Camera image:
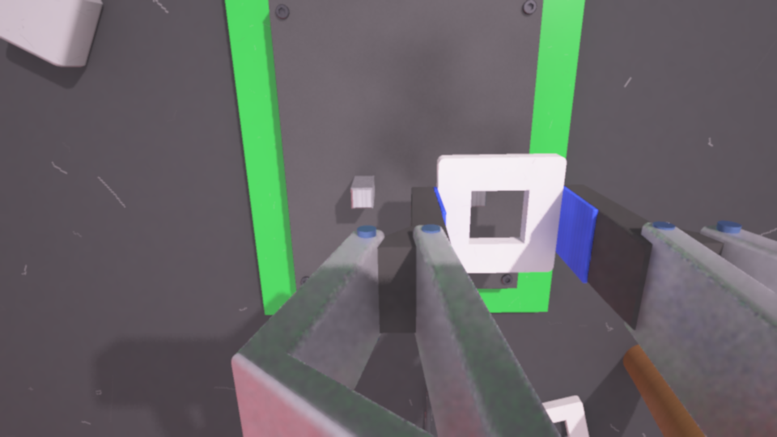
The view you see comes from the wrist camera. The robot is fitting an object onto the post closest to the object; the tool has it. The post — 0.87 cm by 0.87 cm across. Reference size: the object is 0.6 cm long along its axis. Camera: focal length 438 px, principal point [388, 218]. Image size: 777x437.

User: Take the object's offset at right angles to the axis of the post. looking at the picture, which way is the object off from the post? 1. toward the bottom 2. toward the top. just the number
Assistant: 2
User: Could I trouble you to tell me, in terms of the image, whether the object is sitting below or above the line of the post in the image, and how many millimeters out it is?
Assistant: Above, 1.4 mm
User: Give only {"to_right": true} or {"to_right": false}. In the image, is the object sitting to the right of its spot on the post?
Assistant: {"to_right": true}
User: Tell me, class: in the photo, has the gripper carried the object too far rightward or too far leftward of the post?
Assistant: It has carried it too far rightward.
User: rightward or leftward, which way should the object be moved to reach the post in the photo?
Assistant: leftward
